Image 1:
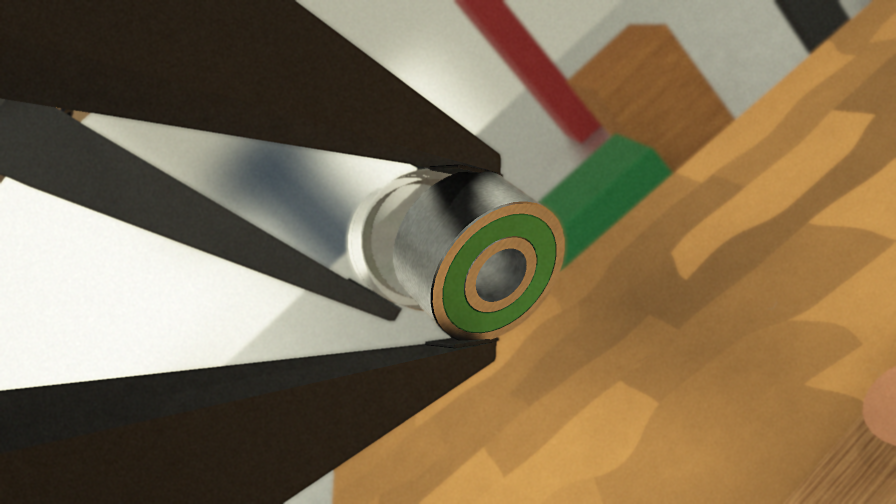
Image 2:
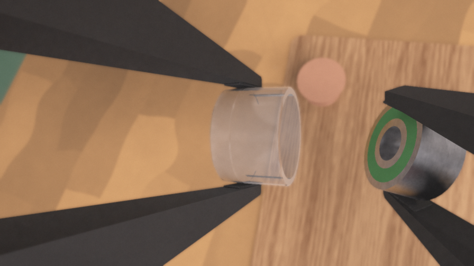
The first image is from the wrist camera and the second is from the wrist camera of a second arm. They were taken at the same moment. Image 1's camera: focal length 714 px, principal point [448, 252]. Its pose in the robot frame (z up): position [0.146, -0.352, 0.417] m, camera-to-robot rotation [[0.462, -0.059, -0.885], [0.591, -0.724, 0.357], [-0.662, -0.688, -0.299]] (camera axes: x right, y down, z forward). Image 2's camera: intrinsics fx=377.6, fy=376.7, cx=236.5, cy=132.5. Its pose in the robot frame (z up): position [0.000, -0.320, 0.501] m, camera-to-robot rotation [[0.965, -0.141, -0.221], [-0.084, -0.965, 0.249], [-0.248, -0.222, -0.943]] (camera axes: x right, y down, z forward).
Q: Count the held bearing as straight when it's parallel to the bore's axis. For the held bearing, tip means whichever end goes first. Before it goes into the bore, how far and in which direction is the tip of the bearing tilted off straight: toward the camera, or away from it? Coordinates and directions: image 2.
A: 31° toward the camera
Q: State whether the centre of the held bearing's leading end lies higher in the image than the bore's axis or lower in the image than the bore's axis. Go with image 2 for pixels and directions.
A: lower
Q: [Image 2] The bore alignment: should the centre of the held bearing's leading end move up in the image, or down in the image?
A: up
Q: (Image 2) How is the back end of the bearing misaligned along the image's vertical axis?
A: Tilted down
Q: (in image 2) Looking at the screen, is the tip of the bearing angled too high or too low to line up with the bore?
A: Too high
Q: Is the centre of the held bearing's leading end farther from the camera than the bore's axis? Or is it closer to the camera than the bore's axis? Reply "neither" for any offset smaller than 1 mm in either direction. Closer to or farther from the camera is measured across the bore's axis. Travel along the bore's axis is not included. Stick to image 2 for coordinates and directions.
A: closer
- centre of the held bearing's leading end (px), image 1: [459, 238]
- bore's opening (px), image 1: [432, 240]
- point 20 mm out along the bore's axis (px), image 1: [455, 238]
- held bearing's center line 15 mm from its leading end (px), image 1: [501, 275]
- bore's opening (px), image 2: [290, 136]
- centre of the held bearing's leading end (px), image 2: [389, 143]
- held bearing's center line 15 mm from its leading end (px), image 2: [430, 155]
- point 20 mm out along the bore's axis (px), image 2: [348, 137]
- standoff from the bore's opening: 33 mm
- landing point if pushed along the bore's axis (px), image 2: [289, 140]
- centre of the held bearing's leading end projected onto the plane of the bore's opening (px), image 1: [421, 241]
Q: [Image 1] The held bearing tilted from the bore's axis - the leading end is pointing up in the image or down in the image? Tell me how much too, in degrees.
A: up, 28 deg
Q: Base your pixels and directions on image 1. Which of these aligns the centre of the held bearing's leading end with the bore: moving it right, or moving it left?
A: right
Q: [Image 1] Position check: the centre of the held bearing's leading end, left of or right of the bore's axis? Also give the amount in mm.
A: left, 3 mm
